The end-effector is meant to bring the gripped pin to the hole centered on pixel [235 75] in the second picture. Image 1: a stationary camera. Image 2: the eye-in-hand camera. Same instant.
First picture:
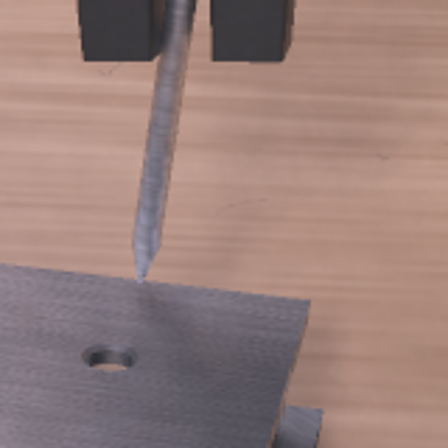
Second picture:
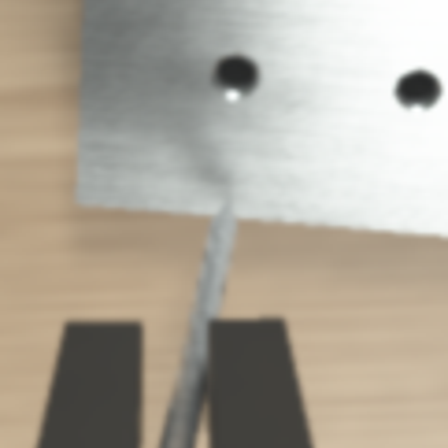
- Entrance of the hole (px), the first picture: x=110, y=357
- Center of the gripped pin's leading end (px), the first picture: x=140, y=283
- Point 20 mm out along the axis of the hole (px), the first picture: x=114, y=210
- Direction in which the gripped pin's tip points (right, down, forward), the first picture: [-0.13, 0.90, 0.41]
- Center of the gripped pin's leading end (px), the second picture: x=229, y=201
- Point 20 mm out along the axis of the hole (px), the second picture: x=233, y=151
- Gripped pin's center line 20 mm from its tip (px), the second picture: x=210, y=292
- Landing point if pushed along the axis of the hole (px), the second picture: x=229, y=196
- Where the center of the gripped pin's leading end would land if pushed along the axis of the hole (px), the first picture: x=139, y=290
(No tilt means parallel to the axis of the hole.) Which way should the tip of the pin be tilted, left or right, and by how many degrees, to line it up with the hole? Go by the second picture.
Left, 5.9 degrees
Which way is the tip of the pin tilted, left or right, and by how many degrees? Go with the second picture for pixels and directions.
Right, 5.9 degrees
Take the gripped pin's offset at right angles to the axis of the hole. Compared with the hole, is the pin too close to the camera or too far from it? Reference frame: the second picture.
Too far
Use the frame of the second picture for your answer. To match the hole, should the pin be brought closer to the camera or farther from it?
Closer
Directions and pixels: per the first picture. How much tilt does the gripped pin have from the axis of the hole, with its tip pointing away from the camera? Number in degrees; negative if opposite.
+1.2
